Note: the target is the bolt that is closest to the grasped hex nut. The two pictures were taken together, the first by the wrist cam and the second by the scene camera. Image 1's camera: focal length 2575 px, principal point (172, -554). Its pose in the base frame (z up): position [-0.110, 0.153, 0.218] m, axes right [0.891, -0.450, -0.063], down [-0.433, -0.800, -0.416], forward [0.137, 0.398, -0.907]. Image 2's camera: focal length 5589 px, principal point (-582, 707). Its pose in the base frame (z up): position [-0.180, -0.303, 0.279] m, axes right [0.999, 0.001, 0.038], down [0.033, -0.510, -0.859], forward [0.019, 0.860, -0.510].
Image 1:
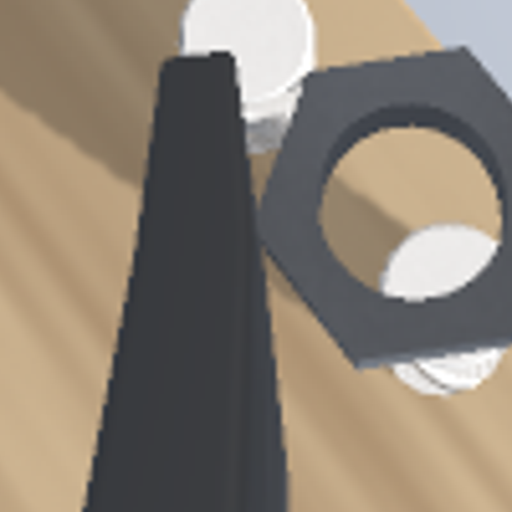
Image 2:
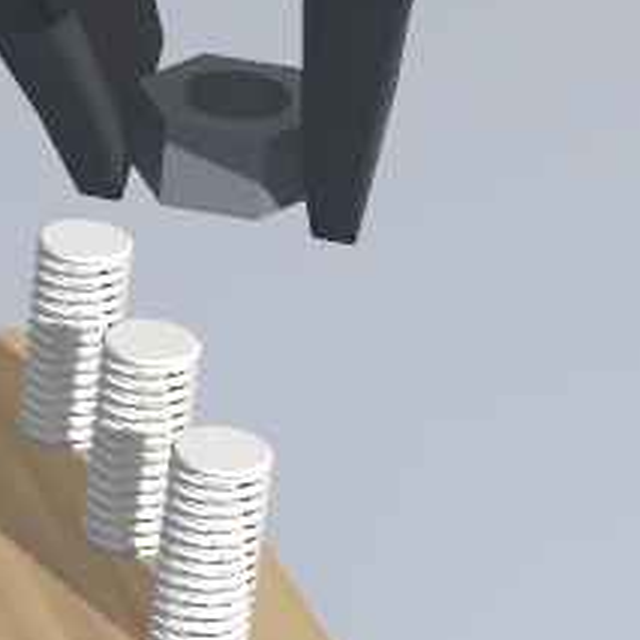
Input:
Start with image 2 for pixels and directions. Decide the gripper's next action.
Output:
Shift the grasped hex nut 2.7 mm right and 2.2 mm closer to the camera. Then slide it straight on.
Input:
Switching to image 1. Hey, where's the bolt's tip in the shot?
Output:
(450, 294)
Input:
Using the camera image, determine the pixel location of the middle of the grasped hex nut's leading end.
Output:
(410, 218)
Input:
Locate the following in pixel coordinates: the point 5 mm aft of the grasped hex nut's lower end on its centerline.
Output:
(411, 207)
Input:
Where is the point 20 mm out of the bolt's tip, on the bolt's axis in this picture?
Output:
(461, 256)
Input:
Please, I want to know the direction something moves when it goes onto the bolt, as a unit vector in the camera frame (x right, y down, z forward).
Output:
[0.06, 0.42, 0.91]
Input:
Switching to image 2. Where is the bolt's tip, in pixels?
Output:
(222, 448)
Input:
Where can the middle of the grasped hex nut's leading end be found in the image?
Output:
(226, 178)
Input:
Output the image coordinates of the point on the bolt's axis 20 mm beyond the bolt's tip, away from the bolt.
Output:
(246, 258)
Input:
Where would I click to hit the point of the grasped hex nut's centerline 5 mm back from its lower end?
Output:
(231, 129)
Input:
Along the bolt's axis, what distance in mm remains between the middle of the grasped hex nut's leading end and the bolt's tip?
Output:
26.9 mm
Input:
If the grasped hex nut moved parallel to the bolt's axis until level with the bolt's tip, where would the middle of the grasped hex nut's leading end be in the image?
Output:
(194, 434)
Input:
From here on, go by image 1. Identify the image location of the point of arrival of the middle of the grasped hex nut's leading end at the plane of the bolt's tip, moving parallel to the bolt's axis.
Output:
(402, 274)
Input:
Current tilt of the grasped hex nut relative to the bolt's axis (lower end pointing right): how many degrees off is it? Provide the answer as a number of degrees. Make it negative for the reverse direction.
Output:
+1
